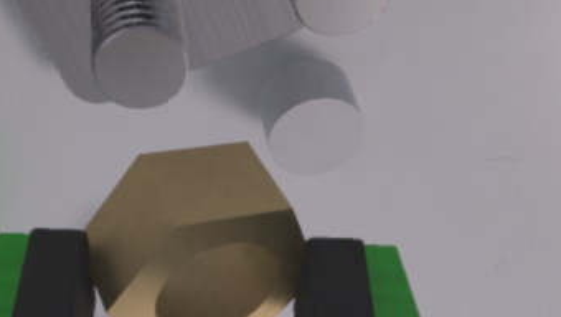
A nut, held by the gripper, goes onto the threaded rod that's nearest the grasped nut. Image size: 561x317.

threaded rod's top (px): [140, 71]
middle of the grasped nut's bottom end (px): [180, 221]
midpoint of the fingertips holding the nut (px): [195, 270]
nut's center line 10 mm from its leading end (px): [207, 272]
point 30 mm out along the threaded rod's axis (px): [151, 202]
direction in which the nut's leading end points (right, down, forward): [-0.35, -0.71, 0.60]
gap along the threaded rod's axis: 30.7 mm
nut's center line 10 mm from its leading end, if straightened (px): [186, 276]
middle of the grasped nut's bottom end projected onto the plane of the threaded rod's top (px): [165, 87]
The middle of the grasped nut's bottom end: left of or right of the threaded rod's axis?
right
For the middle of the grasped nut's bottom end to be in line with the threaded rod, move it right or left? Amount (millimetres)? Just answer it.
left, 3.6 mm
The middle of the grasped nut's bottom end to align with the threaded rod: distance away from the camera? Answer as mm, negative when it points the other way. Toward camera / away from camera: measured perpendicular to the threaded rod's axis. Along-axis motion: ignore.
-3.5
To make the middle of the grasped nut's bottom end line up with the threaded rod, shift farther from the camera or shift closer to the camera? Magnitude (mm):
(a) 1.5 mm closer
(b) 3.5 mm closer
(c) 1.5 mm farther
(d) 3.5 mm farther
b
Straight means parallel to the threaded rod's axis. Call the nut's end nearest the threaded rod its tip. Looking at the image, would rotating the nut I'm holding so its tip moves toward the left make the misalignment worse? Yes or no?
Yes
